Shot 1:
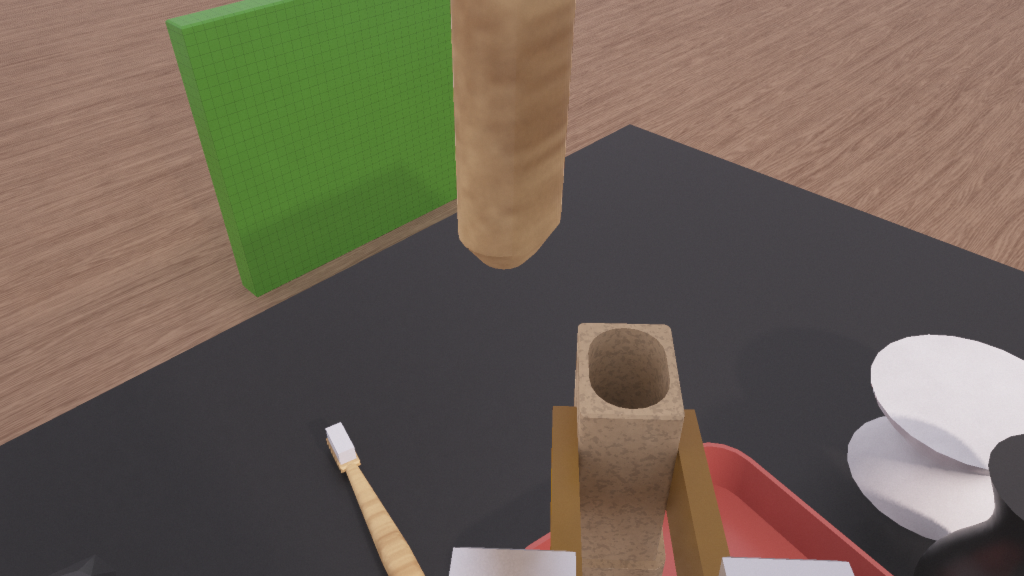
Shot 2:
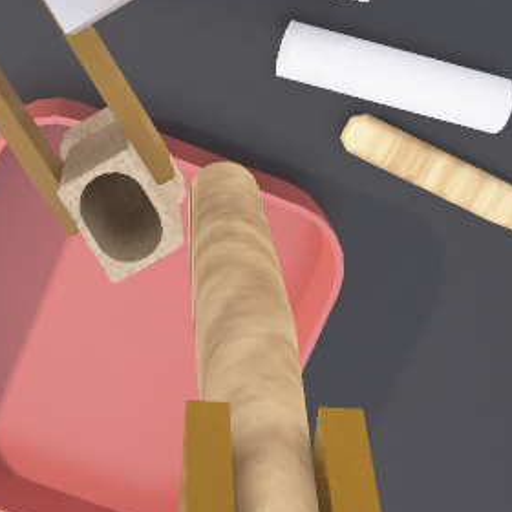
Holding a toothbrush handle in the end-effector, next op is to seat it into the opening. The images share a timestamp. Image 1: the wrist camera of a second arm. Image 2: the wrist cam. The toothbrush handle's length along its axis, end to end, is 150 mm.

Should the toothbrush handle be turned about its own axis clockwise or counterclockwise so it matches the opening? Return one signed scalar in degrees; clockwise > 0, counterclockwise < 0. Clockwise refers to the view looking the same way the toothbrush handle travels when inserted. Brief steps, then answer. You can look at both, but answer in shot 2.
Across its leading end, its midline runs from (201, 202) to (242, 204)
Matched to the opening, that would run from (204, 213) to (239, 193)
So it's rolled about 33° clockwise
=> -33

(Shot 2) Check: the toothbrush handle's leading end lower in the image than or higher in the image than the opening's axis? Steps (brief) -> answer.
Leading end at (221, 203), opening at (120, 217)
Gap along the axis ≈ 19.3 mm
Pushed straight in, it lands at (214, 176)
Its miss has a component of 42.1 px up in the image
Scale that way ≈ 5.96 px/mm
Offset = 42.1 / 5.96 = 7.1 mm
=> higher

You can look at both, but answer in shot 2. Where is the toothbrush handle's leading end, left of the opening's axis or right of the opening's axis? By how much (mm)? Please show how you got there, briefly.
Leading end at (221, 203), opening at (120, 217)
Gap along the axis ≈ 19.3 mm
Pushed straight in, it lands at (214, 176)
Its miss has a component of 93.3 px right
Scale that way ≈ 6.12 px/mm
Offset = 93.3 / 6.12 = 15.2 mm
=> right, 15.2 mm

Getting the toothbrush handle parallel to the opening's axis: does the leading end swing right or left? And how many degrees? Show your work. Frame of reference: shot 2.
Leading end at (221, 203)
50 mm back along its center line: (240, 319)
If it were straight, that would be at (248, 304)
The difference has a component of 7.9 px left
At about 8.82 px/mm, that's 7.9 / 8.82 = 0.9 mm
Its rear end leans asin(0.9 / 50) = 1° that way, so its leading end points right
=> left, 1 degree

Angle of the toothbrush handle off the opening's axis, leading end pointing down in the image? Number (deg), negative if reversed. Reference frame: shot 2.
-2

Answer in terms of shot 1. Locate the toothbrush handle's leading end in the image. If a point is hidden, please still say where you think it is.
(509, 249)

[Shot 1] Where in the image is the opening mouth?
(628, 366)

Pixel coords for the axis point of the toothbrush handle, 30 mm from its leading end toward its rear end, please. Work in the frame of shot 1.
(514, 17)

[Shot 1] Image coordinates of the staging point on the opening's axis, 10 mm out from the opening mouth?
(634, 314)

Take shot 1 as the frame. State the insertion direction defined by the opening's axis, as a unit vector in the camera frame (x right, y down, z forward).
[0.01, 0.77, 0.64]

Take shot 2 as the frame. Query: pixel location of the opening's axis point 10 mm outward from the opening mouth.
(120, 233)

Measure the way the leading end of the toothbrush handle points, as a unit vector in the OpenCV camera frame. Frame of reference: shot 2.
[0.04, -0.25, 0.97]

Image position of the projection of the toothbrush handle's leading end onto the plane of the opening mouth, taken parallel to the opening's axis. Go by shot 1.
(512, 354)

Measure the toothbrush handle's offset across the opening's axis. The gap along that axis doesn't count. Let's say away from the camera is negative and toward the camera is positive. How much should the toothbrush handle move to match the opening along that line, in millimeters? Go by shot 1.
+1.1 mm

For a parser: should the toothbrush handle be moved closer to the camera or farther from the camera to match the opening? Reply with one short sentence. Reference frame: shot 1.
It should be moved closer to the camera.
